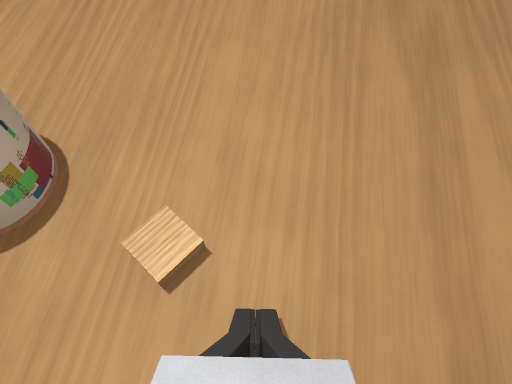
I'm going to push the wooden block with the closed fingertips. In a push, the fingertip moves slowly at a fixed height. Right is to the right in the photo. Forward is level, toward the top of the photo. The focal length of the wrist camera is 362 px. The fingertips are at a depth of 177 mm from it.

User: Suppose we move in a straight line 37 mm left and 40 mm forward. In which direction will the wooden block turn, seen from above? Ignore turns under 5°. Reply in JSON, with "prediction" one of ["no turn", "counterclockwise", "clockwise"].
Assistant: {"prediction": "counterclockwise"}

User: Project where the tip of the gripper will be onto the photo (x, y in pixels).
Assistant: [186, 247]

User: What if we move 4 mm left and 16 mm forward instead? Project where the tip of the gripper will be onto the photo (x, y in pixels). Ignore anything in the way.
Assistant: [247, 292]

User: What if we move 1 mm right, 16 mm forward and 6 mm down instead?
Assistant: [256, 295]

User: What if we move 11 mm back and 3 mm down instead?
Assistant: [255, 349]
